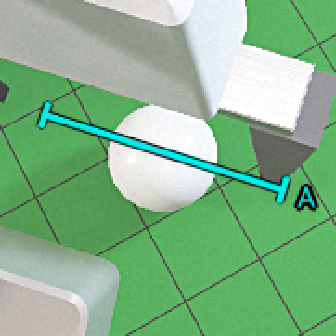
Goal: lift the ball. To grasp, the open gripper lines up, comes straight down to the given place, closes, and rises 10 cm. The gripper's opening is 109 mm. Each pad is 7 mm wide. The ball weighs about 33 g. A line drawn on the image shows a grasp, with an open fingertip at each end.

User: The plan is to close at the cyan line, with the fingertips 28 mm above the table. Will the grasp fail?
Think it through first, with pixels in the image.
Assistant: Open fingertips: (44, 114) and (283, 190)
Way in: clear.
The fingers overlap it by 19 mm from their tips.
Width at the pads: 45 mm
Once gripped, the pads press on it about 10° from head-on.
Weight: about 33 g
Center of mass: (163, 157), 1 mm horizontally from the middle of where it's gripped
The pads can hold that.
Answer: No
